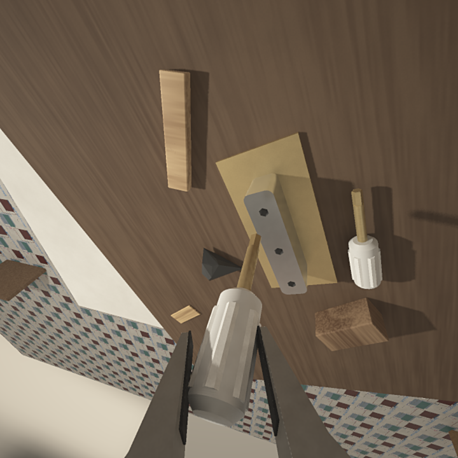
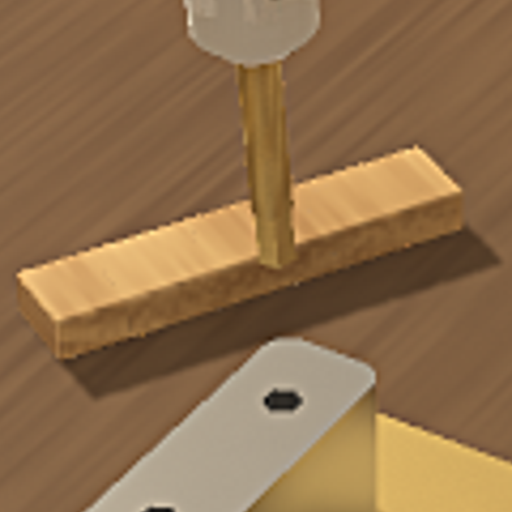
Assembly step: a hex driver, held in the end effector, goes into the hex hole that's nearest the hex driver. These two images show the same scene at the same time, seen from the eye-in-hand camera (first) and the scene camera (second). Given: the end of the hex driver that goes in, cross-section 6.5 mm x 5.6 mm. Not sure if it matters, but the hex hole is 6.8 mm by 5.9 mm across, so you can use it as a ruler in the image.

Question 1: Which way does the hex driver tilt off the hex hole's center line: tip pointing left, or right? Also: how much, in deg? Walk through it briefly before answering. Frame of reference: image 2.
Tip at (277, 256)
30 mm back along its center line: (261, 97)
If it were straight, that would be at (271, 90)
The difference has a component of 9.8 px left
At about 6.84 px/mm, that's 9.8 / 6.84 = 1.4 mm
Its rear end leans asin(1.4 / 30) = 3° that way, so its tip points right
So: right, 3°
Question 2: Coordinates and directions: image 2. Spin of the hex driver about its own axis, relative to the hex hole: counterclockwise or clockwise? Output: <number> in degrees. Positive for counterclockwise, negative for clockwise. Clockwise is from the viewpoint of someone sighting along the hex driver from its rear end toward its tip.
-22
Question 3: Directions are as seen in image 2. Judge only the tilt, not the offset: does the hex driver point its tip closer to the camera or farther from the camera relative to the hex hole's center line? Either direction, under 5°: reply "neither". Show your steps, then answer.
If it were straight, the hex driver would be seen about 54° from end-on
It's seen about 51° from end-on
Its rear end leans 54 - 51 = 3° closer to the camera, so its tip points farther from the camera
So: neither
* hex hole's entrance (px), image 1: (263, 212)
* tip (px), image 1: (256, 237)
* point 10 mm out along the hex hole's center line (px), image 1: (261, 220)
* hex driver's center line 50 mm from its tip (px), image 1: (237, 315)
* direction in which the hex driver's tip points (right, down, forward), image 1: [0.24, -0.62, 0.74]
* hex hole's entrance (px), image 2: (282, 400)
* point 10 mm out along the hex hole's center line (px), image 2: (280, 349)
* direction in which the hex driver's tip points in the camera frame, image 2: [0.05, 0.74, 0.68]
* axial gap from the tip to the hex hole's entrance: 27.7 mm
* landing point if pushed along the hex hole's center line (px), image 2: (282, 400)
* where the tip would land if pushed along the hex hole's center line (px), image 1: (263, 212)
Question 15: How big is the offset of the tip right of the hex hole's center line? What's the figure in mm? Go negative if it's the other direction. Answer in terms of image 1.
0.0
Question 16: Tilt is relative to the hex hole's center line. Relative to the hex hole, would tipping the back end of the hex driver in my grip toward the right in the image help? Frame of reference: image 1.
No
